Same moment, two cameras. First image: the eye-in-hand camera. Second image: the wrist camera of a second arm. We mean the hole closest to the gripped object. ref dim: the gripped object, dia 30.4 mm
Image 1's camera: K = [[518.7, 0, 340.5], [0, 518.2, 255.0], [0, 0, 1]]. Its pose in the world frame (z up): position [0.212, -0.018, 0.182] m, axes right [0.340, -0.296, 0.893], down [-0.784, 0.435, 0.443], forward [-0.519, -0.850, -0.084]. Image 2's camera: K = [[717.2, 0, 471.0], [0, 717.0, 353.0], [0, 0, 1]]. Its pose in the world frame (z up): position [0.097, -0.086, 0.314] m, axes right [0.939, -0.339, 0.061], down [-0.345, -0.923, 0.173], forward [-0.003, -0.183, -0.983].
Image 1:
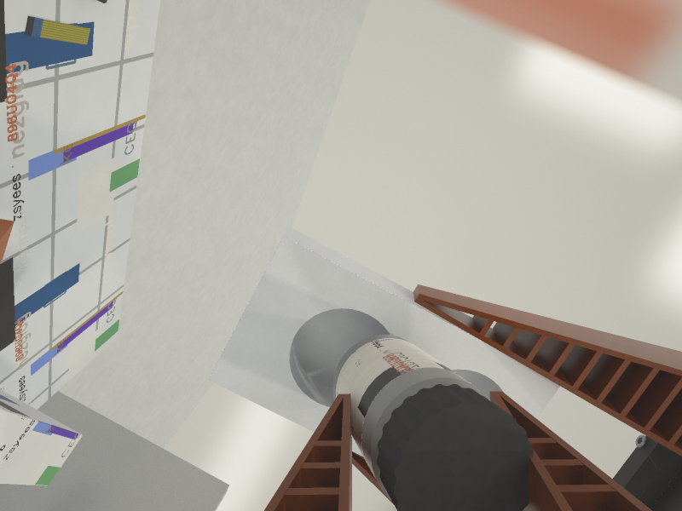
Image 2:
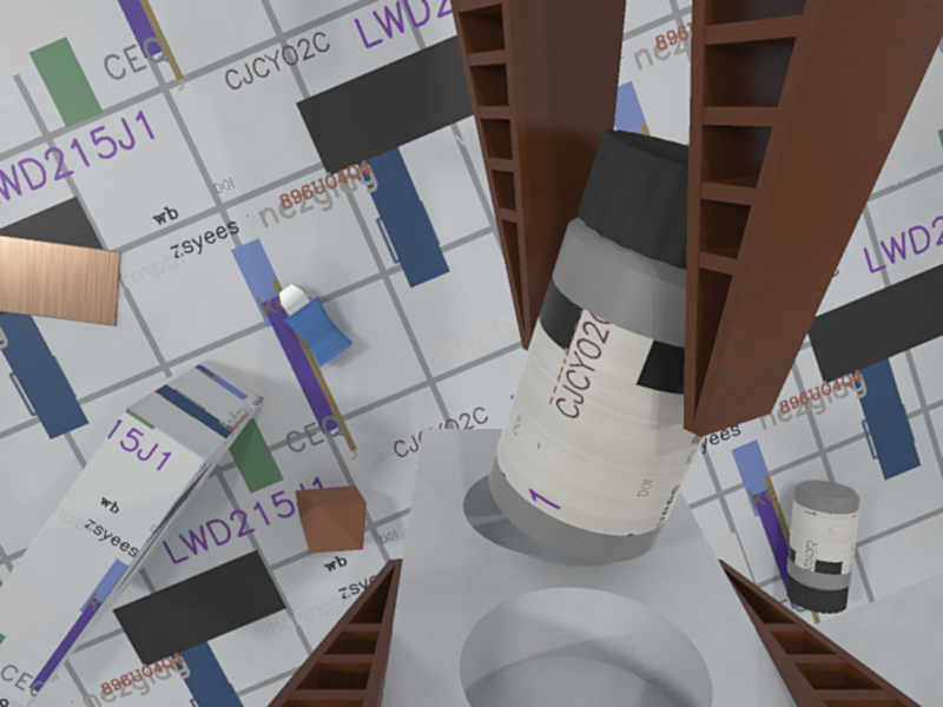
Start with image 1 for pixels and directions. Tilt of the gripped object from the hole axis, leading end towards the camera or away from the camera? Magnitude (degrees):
away, 9 deg
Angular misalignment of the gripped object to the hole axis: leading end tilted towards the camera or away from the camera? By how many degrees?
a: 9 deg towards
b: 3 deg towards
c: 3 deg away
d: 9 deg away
d
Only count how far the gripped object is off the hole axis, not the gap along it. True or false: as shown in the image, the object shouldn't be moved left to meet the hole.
False
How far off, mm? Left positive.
-11.4 mm
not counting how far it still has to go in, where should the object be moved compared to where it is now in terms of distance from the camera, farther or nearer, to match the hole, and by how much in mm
nearer, 4.7 mm
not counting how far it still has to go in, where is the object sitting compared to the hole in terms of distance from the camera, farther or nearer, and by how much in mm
farther, 4.7 mm
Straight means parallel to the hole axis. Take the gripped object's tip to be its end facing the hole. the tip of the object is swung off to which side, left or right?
left
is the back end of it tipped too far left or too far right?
right
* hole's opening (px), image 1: (342, 359)
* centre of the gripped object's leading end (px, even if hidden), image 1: (380, 382)
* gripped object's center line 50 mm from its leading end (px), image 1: (443, 452)
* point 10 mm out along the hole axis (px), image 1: (342, 373)
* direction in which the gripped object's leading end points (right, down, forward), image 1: [-0.19, -0.05, 0.98]
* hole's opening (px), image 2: (551, 505)
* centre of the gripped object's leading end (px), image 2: (570, 507)
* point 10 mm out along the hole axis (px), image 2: (553, 459)
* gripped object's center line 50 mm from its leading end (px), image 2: (674, 237)
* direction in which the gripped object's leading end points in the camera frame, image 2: [-0.24, 0.87, 0.42]
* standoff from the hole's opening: 0.0069 m
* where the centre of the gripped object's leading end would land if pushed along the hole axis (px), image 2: (568, 541)
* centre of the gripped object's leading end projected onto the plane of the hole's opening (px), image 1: (379, 372)
